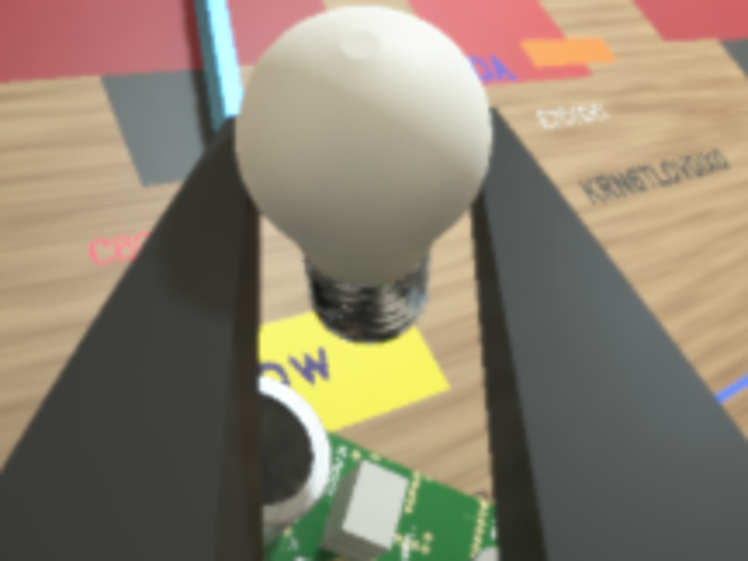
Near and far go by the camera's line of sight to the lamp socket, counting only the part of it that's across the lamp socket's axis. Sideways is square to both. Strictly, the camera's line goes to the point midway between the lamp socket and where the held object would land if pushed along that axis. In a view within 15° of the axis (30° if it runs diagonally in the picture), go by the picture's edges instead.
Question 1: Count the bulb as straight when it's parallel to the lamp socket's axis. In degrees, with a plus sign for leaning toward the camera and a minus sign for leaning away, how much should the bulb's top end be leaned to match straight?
-18°

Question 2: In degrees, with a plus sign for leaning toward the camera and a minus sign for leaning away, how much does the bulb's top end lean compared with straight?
+18°

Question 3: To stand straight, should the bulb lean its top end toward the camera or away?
away

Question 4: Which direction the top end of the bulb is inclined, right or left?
It is inclined to the left.

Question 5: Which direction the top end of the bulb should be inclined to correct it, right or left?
It should be inclined to the right.

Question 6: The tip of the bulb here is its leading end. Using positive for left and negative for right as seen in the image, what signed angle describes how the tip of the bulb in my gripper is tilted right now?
-19°

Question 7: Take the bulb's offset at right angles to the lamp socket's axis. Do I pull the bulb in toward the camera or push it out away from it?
Pull it in toward the camera, 16 mm.
